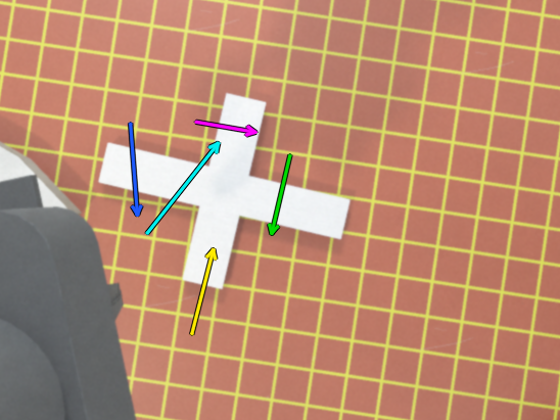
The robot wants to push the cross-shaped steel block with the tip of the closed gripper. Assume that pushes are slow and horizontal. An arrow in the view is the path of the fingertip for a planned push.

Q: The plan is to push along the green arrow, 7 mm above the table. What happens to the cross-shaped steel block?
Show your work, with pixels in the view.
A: The push goes from (290, 155) to (271, 233).
In the view, it goes mostly down.
The center of mass is at (224, 190).
The push's line passes right of the center of mass.
Pushing down, right of the center of mass, turns it clockwise.
Answer: It slides, and turns clockwise by about 25° (seen from above).
